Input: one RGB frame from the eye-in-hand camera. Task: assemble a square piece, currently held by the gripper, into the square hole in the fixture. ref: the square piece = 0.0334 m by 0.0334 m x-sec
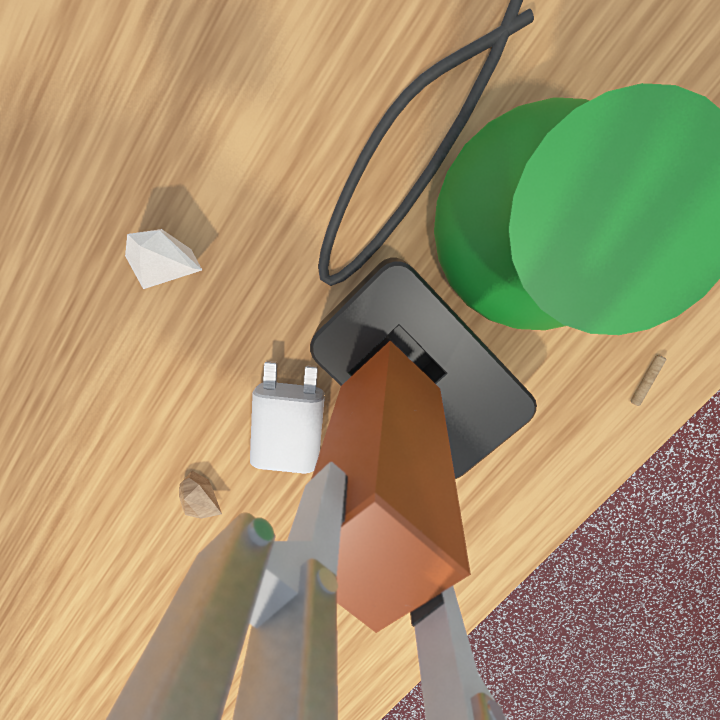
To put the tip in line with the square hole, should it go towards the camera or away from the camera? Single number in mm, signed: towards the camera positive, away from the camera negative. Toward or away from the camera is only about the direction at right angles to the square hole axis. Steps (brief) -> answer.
Tip at (390, 386), square hole at (397, 373)
Gap along the axis ≈ 8.2 mm
Pushed straight in, it lands at (389, 380)
Its miss has a component of 6.0 px away from the camera
Scale that way ≈ 1.92 px/mm
Offset = 6.0 / 1.92 = 3.1 mm
Answer: +3.1
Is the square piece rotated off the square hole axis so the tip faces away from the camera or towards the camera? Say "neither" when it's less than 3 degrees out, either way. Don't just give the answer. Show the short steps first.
Tip at (390, 386)
50 mm back along its center line: (385, 444)
If it were straight, that would be at (397, 433)
The difference has a component of 9.7 px away from the camera
At about 2.45 px/mm, that's 9.7 / 2.45 = 4.0 mm
Its back end leans asin(4.0 / 50) = 5° that way, so its tip points towards the camera
Answer: Towards
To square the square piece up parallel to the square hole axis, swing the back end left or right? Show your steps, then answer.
Tip at (390, 386)
50 mm back along its center line: (385, 444)
If it were straight, that would be at (397, 433)
The difference has a component of 13.9 px left
At about 2.7 px/mm, that's 13.9 / 2.7 = 5.1 mm
Its back end leans asin(5.1 / 50) = 6° that way, so its tip points right
Answer: Right
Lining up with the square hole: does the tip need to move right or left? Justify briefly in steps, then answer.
Tip at (390, 386), square hole at (397, 373)
Gap along the axis ≈ 8.2 mm
Pushed straight in, it lands at (389, 380)
Its miss has a component of 9.6 px left
Scale that way ≈ 2.03 px/mm
Offset = 9.6 / 2.03 = 4.7 mm
Answer: Right
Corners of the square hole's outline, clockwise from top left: (349, 372), (399, 325), (446, 373), (396, 417)
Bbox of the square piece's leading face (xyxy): [344, 343, 436, 426]
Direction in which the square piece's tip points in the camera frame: [0.10, -0.38, 0.92]
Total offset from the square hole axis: 5.7 mm
